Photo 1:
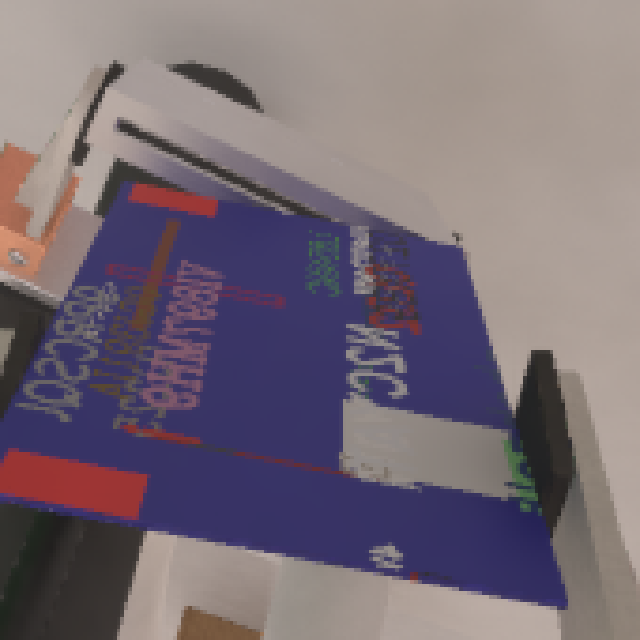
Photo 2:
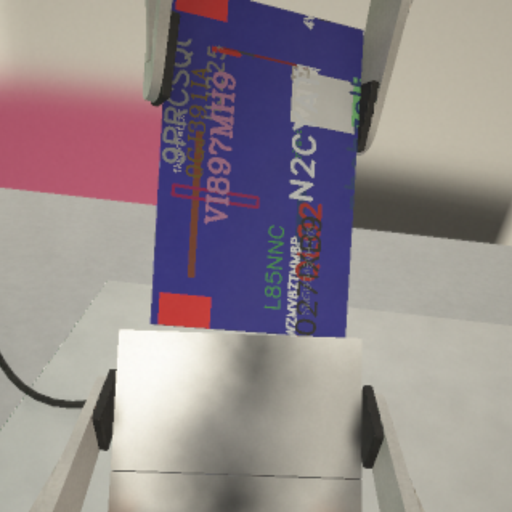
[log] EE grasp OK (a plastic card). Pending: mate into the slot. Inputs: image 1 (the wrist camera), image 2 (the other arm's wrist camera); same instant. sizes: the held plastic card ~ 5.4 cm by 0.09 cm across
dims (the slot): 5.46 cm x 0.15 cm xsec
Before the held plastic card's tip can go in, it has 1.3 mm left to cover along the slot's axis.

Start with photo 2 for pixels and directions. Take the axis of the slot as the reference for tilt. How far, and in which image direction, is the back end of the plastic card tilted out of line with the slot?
2° to the right
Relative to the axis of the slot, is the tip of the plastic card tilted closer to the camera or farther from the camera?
Farther
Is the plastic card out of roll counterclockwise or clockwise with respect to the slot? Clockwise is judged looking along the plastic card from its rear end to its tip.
Counterclockwise
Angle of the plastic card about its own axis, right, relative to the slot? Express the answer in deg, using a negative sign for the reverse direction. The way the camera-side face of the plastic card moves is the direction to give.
+15
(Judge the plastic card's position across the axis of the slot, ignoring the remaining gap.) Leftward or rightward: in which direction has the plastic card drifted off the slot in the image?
Rightward
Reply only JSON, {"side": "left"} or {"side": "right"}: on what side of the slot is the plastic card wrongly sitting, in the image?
{"side": "right"}
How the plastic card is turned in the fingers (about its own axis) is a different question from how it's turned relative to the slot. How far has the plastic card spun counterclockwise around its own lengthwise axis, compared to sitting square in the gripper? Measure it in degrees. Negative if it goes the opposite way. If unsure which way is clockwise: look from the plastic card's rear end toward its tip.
-8
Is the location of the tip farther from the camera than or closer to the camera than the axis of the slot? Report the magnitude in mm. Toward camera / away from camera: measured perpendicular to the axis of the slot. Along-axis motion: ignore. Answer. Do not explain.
Closer, 0.9 mm
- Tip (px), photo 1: [292, 216]
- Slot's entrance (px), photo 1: [276, 200]
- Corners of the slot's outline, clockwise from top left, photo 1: [125, 123], [428, 266], [423, 274], [121, 132]
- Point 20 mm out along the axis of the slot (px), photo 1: [276, 229]
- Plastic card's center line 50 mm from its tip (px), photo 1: [282, 362]
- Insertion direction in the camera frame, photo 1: [0.04, -0.30, 0.95]
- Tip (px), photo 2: [252, 332]
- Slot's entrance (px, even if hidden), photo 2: [240, 337]
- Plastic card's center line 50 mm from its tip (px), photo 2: [263, 143]
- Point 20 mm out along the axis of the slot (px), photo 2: [242, 265]
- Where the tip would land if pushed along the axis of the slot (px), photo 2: [252, 337]
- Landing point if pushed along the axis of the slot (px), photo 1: [292, 214]
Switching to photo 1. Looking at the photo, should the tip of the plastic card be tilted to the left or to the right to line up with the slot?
To the left.
